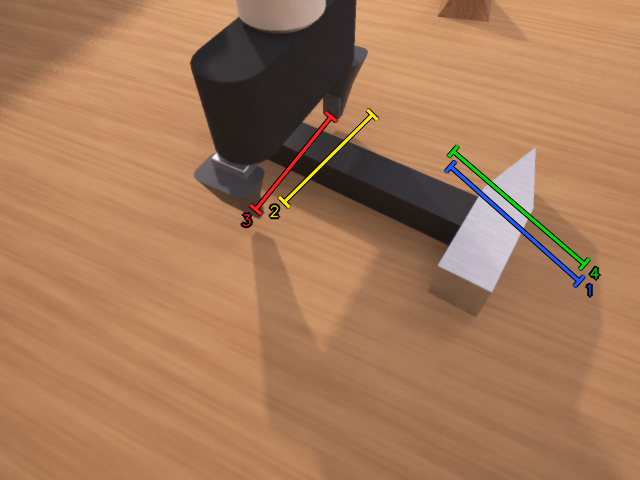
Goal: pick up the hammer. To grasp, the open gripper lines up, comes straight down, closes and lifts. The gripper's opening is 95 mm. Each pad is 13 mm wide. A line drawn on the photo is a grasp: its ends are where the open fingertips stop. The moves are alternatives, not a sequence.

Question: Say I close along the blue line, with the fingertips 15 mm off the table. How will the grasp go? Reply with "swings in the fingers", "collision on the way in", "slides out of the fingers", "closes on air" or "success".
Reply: success

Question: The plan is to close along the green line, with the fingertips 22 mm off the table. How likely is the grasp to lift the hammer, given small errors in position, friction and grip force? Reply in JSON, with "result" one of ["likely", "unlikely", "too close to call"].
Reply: {"result": "likely"}
